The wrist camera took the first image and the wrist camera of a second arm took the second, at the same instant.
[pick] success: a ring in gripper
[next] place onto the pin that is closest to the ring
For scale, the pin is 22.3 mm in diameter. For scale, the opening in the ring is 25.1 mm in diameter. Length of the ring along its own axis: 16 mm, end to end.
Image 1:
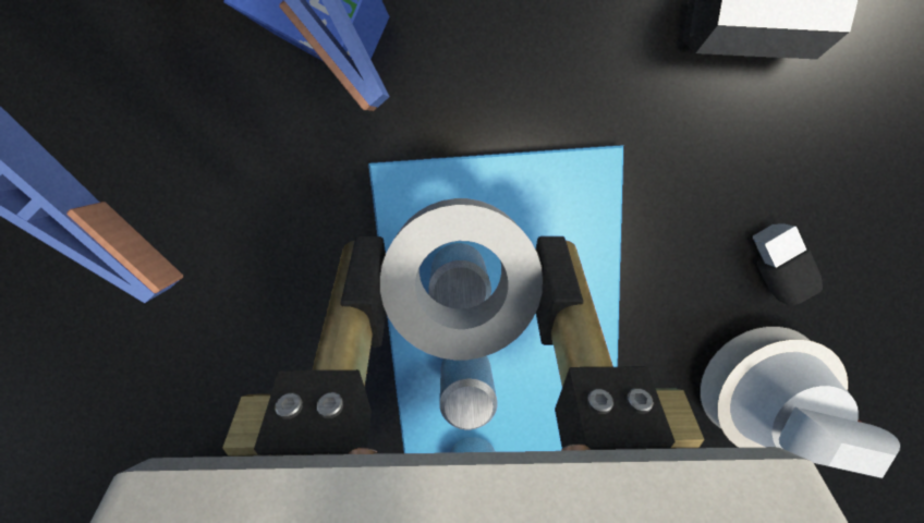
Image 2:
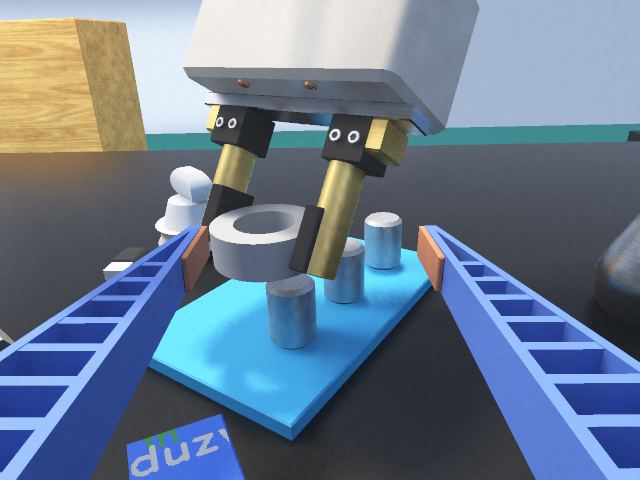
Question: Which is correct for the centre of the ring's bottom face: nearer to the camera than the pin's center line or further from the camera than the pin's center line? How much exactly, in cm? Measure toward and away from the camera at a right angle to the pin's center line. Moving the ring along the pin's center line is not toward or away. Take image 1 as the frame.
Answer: Nearer, 1.30 cm
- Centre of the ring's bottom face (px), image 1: (460, 270)
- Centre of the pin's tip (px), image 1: (460, 292)
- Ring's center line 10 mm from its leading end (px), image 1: (461, 279)
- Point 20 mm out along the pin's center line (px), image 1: (461, 314)
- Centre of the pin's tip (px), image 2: (290, 280)
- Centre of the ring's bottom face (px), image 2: (267, 257)
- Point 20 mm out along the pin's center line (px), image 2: (287, 239)
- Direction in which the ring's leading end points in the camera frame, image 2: [0.04, 0.92, 0.40]
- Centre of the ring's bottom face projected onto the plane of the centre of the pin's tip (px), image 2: (270, 292)
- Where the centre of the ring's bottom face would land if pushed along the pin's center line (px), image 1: (459, 256)
